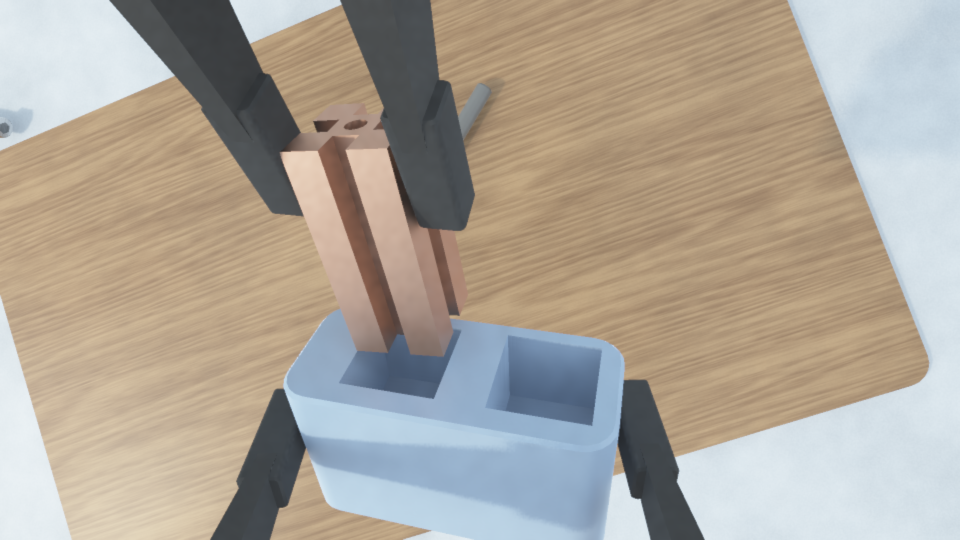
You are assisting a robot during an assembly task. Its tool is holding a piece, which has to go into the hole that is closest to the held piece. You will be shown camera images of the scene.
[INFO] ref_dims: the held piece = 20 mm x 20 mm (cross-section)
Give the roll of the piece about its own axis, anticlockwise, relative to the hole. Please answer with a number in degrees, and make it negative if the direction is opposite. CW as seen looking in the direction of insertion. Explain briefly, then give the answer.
Across its tip, its midline runs from (374, 319) to (456, 323)
Matched to the hole, that would run from (374, 319) to (456, 324)
So it's rolled about 1° anticlockwise
Answer: 1

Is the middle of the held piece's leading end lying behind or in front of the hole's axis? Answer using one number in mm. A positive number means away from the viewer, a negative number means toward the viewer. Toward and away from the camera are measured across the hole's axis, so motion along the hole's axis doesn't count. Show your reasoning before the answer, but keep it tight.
Tip at (414, 321), hole at (403, 354)
Gap along the axis ≈ 2.3 mm
Pushed straight in, it lands at (415, 329)
Its miss has a component of 22.7 px away from the viewer
Scale that way ≈ 3.11 px/mm
Offset = 22.7 / 3.11 = 7.3 mm
Answer: 7.3

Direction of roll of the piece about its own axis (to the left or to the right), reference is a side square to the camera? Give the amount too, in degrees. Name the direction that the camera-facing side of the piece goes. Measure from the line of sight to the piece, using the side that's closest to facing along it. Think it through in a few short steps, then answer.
Across its tip, its midline runs from (374, 319) to (456, 323)
Square to the camera, that would run from (371, 334) to (457, 308)
So it's rolled about 30° to the left
Answer: Left, 30°

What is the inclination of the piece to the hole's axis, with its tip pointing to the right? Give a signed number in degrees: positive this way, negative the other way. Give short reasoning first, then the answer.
Tip at (414, 321)
30 mm back along its center line: (380, 208)
If it were straight, that would be at (396, 207)
The difference has a component of 15.5 px to the left
At about 5.18 px/mm, that's 15.5 / 5.18 = 3.0 mm
Its rear end leans asin(3.0 / 30) = 6° that way, so its tip points to the right
Answer: 6

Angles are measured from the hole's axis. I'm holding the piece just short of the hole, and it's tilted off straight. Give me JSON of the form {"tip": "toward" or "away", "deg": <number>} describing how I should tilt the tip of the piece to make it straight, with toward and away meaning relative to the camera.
{"tip": "away", "deg": 2}

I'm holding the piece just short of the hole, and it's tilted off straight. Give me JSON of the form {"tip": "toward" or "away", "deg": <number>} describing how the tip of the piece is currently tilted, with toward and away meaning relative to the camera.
{"tip": "toward", "deg": 2}

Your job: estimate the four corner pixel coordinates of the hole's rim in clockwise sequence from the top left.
(377, 316), (462, 328), (433, 399), (338, 383)

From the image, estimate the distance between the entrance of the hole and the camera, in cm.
13.1 cm
